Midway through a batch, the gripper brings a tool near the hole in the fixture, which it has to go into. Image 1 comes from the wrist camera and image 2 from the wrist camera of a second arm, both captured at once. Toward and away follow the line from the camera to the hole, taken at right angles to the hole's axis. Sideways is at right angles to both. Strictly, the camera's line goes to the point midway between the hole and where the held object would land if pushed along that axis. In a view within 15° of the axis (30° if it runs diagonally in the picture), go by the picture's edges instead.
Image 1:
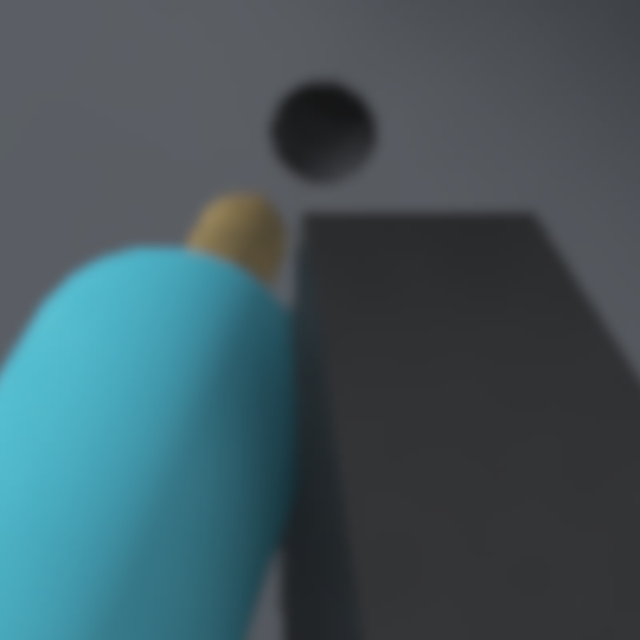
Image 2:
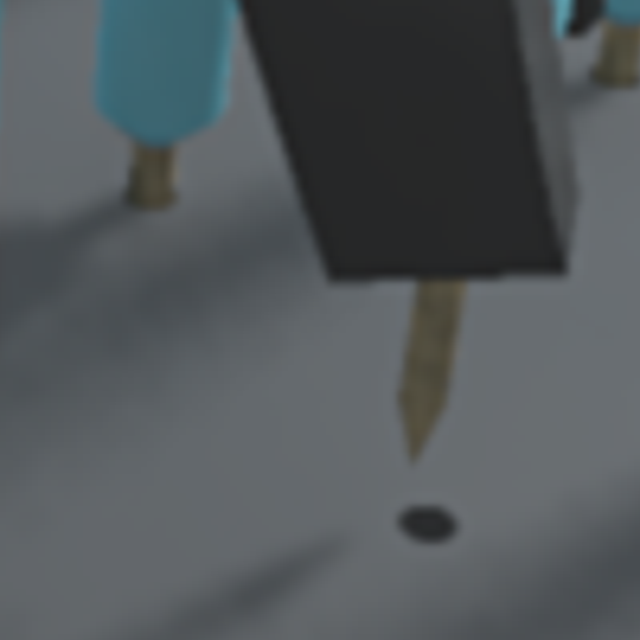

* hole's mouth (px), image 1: (323,132)
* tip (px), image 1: (261,199)
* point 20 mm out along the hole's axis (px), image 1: (230,342)
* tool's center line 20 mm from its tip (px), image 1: (152,429)
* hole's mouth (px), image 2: (428,524)
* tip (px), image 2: (412,460)
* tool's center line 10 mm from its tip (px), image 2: (437,309)
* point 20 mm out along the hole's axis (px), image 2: (479,217)
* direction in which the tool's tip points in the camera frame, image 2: [-0.04, 0.66, 0.75]
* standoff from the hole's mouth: 3 mm
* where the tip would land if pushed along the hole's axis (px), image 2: (406,502)
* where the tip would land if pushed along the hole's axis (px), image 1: (273,173)
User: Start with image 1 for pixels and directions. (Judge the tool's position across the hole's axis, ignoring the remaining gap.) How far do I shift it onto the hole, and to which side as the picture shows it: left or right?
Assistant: 1 mm to the right
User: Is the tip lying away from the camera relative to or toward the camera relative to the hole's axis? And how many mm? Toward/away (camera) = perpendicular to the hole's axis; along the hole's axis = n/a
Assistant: away, 2 mm
